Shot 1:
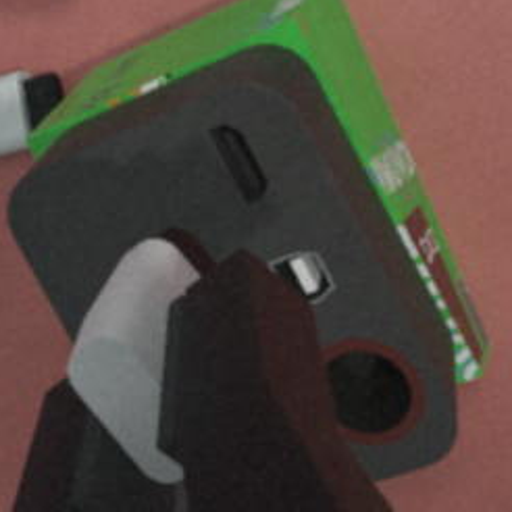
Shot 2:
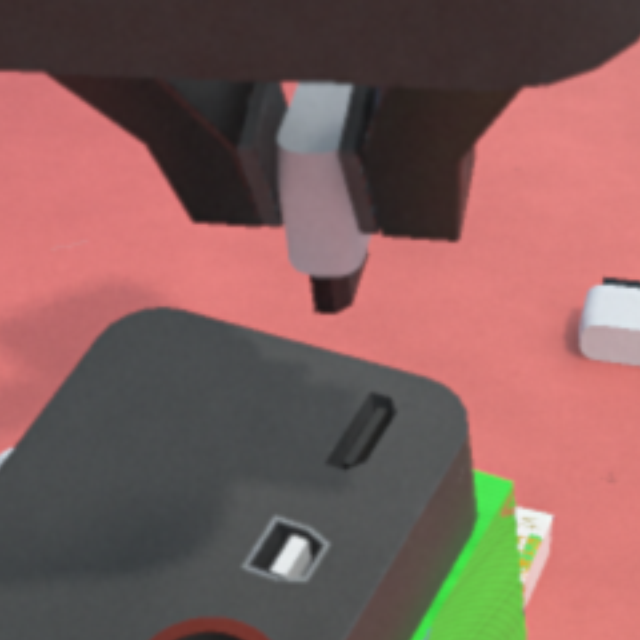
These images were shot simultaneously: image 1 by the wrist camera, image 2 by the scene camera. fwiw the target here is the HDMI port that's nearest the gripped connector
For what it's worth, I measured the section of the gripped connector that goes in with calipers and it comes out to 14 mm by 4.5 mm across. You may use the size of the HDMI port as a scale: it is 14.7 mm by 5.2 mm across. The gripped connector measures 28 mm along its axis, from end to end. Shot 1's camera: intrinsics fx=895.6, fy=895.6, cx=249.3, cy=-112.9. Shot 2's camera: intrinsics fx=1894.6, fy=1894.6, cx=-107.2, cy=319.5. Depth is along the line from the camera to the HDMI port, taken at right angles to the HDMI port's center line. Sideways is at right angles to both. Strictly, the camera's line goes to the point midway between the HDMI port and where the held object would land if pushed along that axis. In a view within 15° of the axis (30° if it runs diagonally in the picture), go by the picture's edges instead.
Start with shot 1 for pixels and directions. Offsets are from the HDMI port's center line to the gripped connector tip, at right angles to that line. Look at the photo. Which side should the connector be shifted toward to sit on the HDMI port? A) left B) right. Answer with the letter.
A
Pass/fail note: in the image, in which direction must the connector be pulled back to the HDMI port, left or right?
Left
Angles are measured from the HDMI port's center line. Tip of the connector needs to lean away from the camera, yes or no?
No
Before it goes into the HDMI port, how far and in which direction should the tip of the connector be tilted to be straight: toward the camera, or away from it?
2° toward the camera
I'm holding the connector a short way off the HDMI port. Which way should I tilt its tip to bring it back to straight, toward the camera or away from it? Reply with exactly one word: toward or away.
toward
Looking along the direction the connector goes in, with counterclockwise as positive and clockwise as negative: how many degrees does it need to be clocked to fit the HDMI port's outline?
-14°
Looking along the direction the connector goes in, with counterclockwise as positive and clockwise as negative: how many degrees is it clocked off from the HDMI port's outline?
14°
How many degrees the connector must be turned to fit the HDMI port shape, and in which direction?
14° clockwise
